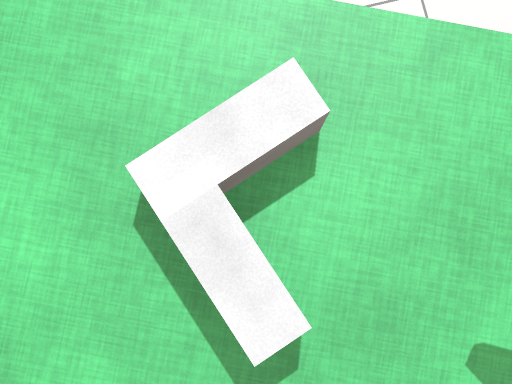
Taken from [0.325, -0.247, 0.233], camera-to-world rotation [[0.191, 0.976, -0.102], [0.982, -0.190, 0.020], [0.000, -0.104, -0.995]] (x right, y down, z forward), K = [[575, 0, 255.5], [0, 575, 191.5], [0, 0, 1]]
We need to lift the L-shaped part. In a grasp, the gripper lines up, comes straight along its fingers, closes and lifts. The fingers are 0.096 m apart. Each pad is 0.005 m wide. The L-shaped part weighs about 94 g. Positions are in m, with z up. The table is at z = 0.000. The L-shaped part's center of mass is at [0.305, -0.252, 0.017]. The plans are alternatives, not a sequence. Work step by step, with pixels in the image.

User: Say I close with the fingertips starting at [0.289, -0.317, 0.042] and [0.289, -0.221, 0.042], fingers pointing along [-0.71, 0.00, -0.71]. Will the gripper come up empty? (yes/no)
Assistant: Open fingertips: [29, 184] and [311, 130]
Their height above the table: 0.042 m
Way in: clear.
Between the pads: nothing. They close 0.009 m to the side of it.
Answer: yes

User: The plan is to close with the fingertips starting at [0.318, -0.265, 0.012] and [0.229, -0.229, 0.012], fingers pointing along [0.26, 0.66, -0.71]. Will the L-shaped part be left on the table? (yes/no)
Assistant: Open fingertips: [205, 243] and [252, 6]
Their height above the table: 0.012 m
Way in: a finger hits the L-shaped part at [174, 237].
Answer: yes

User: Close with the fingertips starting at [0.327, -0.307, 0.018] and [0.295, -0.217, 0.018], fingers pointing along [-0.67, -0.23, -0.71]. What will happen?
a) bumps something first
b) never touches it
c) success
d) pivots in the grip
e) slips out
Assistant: Open fingertips: [95, 287] and [318, 158]
Their height above the table: 0.018 m
Way in: clear.
The fingers overlap it by 0.026 m from their tips.
Width at the pads: 0.023 m
Once gripped, the pads press on it head-on.
Weight: about 94 g
Center of mass: [233, 203]
The pads can hold that.
Answer: c

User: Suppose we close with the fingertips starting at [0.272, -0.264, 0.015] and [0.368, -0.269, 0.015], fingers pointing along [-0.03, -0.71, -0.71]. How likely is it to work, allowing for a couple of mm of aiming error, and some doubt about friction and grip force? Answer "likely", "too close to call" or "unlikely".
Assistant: Open fingertips: [186, 125] and [220, 378]
Their height above the table: 0.015 m
Way in: a finger hits the L-shaped part at [240, 103].
Answer: unlikely

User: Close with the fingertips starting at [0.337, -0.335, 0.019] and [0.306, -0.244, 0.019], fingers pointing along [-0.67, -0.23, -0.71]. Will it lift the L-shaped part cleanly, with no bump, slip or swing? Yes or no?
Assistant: Open fingertips: [26, 330] and [253, 199]
Their height above the table: 0.019 m
Way in: clear.
The fingers overlap it by 0.025 m from their tips.
Width at the pads: 0.024 m
Once gripped, the pads press on it about 5° from head-on.
Weight: about 94 g
Center of mass: [233, 203]
The pads can hold that.
Answer: Yes
